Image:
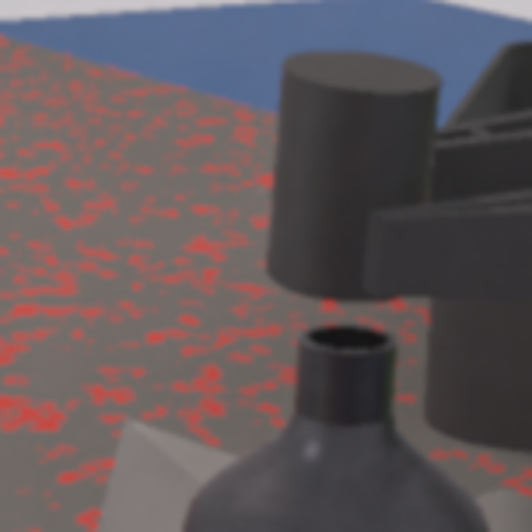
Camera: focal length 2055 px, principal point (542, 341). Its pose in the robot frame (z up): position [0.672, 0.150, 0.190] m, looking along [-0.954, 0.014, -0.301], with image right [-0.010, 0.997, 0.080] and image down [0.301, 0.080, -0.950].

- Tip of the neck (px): (348, 337)
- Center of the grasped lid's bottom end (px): (342, 276)
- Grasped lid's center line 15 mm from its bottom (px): (354, 158)
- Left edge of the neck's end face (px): (297, 335)
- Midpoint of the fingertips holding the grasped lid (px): (328, 224)
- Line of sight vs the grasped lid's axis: 70.4°
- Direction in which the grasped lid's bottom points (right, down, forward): [-0.12, 0.93, 0.35]
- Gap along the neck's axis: 0.0079 m
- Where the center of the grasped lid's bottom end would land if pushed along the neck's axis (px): (339, 338)
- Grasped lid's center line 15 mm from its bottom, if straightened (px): (349, 156)

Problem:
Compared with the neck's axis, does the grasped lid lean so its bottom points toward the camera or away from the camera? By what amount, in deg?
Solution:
3.6° away

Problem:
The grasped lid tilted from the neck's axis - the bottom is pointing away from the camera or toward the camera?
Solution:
Away

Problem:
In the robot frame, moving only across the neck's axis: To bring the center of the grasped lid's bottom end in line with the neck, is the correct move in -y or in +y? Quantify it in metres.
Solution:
0.0010 m +y

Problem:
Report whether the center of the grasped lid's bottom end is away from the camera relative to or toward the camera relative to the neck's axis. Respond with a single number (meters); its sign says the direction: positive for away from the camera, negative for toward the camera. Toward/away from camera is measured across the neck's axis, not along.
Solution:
-0.0004

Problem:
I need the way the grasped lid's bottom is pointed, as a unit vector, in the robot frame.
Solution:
[-0.06, -0.05, -1.00]

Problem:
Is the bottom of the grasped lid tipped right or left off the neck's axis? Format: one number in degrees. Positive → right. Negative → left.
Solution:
-2.3

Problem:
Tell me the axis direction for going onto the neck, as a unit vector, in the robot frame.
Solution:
[0.00, 0.00, -1.00]
